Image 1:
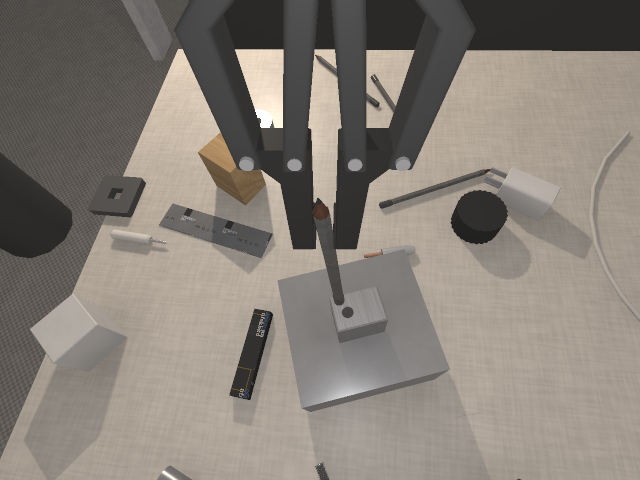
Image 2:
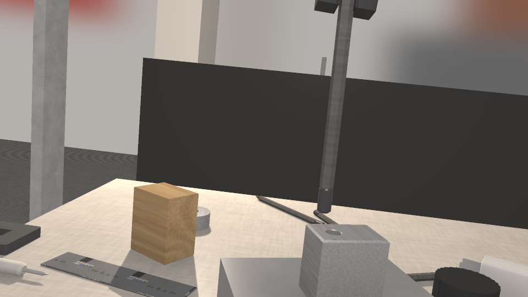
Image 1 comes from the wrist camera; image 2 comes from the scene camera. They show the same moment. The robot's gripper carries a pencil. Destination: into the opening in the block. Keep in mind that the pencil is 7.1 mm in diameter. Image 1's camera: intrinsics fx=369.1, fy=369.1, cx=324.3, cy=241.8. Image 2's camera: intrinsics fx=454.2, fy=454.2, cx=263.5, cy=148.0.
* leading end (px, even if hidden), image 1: (339, 300)
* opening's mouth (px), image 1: (347, 312)
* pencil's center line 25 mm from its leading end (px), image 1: (337, 289)
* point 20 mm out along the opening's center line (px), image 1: (347, 303)
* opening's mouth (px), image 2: (333, 232)
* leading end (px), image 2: (323, 211)
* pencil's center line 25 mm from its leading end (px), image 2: (329, 163)
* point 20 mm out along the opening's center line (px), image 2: (338, 193)
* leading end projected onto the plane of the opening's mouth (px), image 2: (321, 227)
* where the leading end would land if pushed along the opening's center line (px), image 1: (339, 304)
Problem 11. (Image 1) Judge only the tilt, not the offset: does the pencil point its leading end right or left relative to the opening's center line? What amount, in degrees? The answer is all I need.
1° right
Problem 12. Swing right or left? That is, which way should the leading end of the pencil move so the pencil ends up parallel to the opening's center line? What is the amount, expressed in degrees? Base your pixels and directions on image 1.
1° left
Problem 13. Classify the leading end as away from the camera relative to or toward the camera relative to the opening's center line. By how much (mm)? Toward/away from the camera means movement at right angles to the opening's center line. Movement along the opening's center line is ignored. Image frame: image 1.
5.8 mm away
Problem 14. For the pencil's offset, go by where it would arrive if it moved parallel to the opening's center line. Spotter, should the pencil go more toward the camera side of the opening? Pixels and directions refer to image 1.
Yes
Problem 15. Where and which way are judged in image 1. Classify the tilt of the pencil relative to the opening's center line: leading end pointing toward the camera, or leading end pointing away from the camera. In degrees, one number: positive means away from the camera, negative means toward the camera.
+3
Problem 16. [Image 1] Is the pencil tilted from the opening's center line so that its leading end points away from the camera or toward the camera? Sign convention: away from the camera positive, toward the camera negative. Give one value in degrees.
+3
